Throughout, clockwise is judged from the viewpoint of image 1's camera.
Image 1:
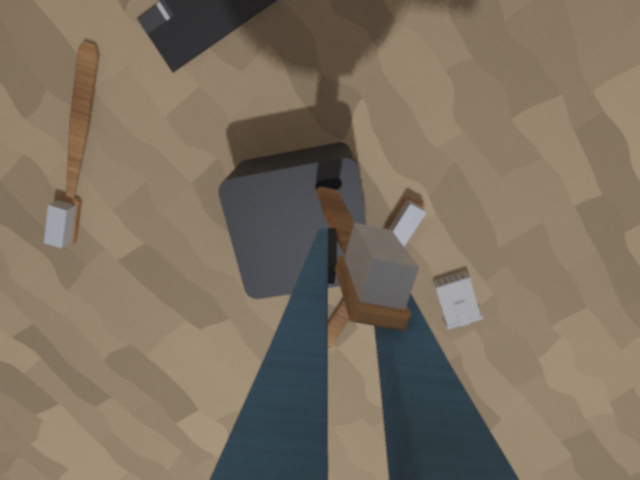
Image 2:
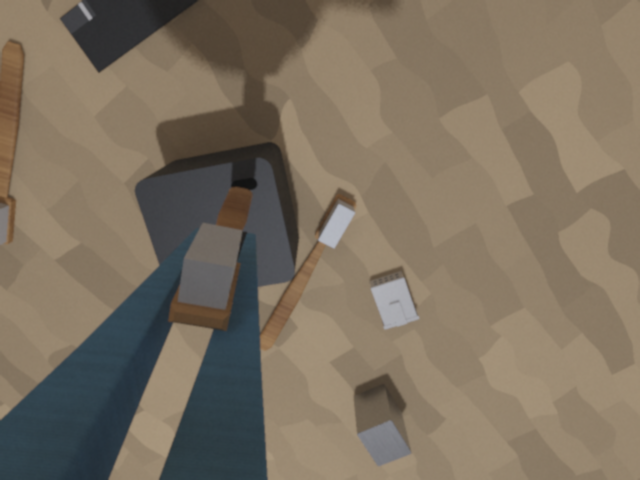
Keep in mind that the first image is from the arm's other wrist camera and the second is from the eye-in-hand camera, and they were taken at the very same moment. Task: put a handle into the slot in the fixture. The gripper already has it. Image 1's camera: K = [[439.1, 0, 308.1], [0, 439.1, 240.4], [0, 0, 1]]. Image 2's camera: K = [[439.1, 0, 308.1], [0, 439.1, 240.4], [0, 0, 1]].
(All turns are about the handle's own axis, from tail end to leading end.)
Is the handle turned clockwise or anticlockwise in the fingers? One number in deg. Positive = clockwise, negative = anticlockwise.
7
